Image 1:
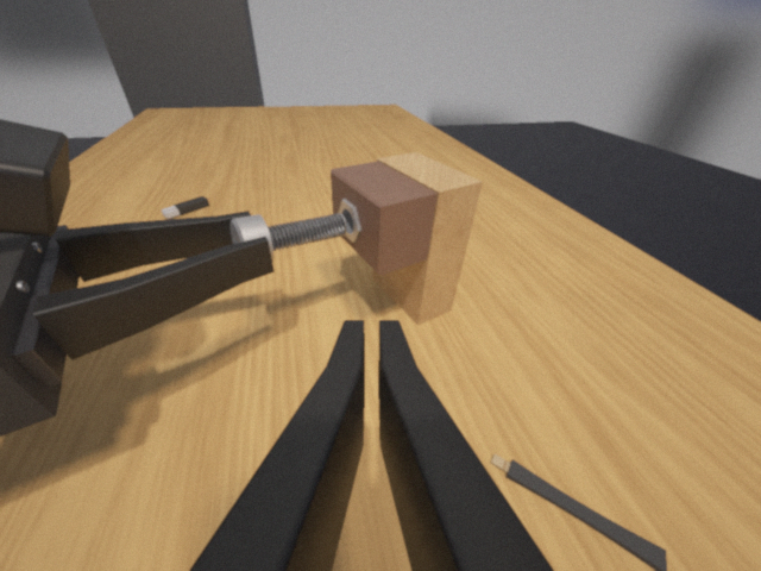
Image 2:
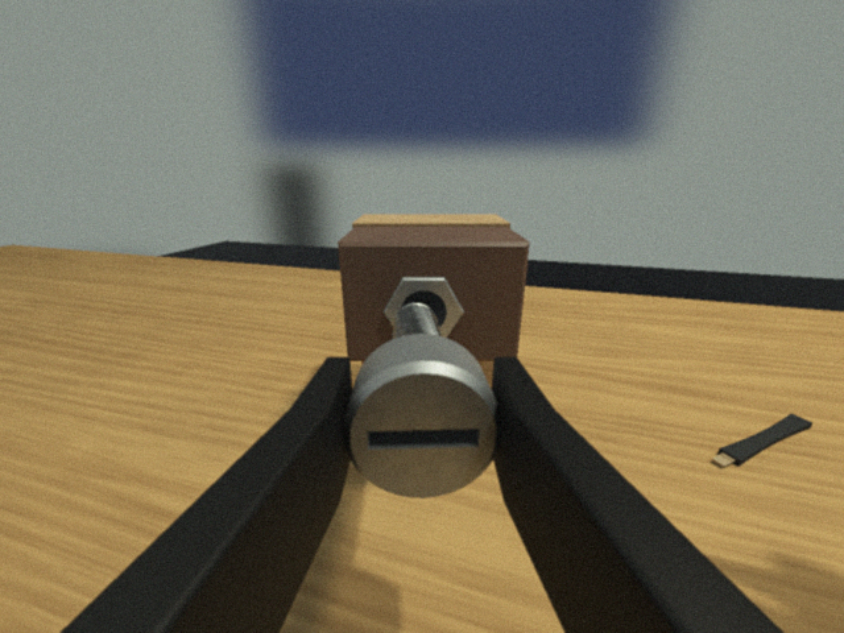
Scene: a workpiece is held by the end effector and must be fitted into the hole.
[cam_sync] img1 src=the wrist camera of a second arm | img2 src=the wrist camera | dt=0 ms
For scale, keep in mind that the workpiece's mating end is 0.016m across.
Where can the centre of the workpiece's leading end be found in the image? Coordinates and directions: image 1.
[341, 224]

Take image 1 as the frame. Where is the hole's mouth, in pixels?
[347, 221]

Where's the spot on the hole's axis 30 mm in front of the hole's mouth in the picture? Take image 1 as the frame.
[305, 232]

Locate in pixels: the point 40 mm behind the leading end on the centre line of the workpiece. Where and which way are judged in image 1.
[284, 235]

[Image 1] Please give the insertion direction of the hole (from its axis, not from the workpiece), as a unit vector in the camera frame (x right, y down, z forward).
[0.86, -0.30, 0.42]

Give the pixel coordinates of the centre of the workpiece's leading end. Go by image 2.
[415, 323]

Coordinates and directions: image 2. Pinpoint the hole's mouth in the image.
[423, 312]

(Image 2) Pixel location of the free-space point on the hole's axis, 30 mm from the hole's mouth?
[424, 349]

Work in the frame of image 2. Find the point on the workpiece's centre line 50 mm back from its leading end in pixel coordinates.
[420, 391]

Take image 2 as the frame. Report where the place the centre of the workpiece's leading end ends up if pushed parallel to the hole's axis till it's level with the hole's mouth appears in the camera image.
[415, 319]

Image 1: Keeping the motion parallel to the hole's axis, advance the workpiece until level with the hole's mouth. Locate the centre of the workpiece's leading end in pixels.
[345, 223]

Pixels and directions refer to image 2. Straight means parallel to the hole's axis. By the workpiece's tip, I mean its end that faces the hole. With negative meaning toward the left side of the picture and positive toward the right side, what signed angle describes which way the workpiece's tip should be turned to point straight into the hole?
+2°

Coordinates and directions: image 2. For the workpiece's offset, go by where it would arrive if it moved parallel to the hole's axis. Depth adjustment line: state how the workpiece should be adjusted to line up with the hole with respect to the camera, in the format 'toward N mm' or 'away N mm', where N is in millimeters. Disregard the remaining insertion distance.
toward 2.9 mm

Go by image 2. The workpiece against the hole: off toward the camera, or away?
away

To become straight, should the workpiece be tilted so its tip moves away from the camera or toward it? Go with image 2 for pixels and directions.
It should be tilted so its tip moves toward the camera.

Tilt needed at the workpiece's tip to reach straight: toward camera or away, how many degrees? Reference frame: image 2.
Toward, 4°
